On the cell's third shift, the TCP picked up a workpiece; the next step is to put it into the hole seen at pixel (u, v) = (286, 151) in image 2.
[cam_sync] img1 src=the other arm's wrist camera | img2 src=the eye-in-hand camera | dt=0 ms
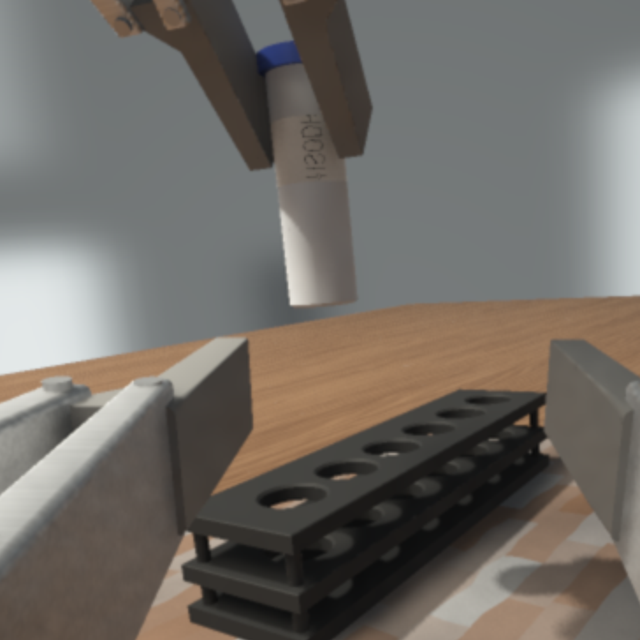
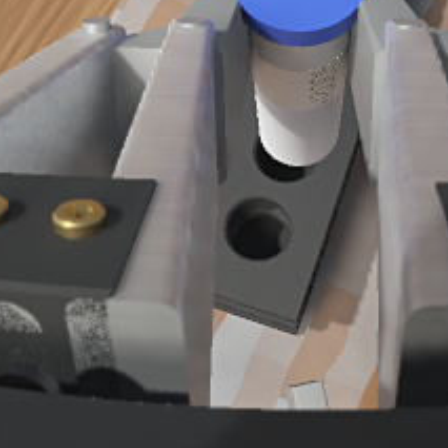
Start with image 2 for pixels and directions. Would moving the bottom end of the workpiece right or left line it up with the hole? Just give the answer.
Left
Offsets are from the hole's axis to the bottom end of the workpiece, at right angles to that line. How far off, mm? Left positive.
-4.1 mm
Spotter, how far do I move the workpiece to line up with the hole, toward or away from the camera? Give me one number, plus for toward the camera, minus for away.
-18.5 mm
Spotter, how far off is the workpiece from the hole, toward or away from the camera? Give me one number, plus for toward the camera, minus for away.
+18.5 mm
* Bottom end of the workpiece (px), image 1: (324, 304)
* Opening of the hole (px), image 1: (347, 468)
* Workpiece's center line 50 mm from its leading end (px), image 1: (308, 145)
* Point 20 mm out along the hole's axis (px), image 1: (342, 416)
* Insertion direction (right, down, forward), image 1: [0.09, 0.97, 0.21]
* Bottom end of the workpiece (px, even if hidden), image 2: (299, 130)
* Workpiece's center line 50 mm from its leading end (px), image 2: (299, 42)
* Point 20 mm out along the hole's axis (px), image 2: (286, 130)
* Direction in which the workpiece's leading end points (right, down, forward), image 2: [0.02, 0.50, 0.87]
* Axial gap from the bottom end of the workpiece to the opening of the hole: 62.7 mm
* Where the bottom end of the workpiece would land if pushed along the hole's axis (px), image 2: (298, 198)
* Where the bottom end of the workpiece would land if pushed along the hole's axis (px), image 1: (342, 484)
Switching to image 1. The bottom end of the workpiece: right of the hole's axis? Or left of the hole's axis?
Left
